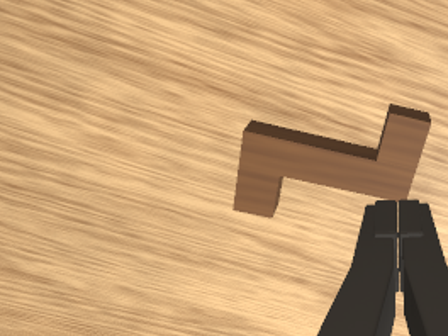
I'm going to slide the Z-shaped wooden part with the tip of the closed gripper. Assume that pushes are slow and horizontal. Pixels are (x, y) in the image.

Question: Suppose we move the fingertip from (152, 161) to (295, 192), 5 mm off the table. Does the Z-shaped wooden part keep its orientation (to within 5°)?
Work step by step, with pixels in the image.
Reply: In the image, it goes mostly right.
The center of mass is at (329, 162).
The push's line passes below the center of mass.
Pushing right, below the center of mass, turns it counterclockwise.
Answer: No
